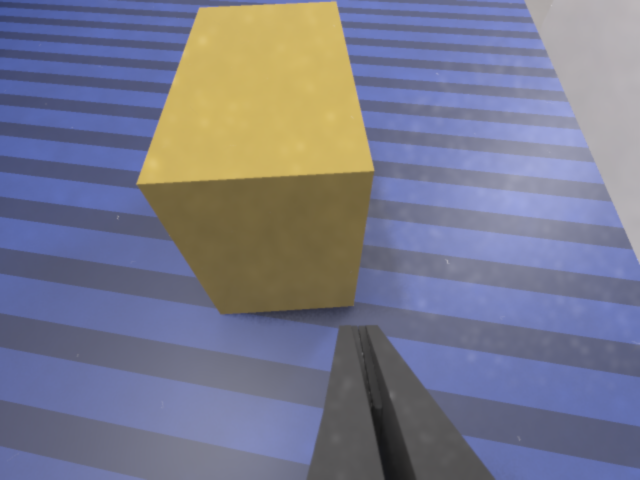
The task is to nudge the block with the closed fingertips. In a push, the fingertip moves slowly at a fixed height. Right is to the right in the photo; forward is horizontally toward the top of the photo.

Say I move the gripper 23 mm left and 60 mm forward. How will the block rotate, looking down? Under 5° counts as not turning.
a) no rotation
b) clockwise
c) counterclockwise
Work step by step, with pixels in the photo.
The push goes from [357, 341] to [292, 196].
In the photo, it goes mostly up.
The center of mass is at [277, 159]. Projected to the push's height, it's at [276, 153].
The push's line passes through the center of mass.
Pushing up, through the center of mass, slides it with almost no turn.
Answer: a

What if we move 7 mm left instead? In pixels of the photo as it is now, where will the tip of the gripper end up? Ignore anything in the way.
[335, 341]

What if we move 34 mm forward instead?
[351, 248]

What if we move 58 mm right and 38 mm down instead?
[496, 372]
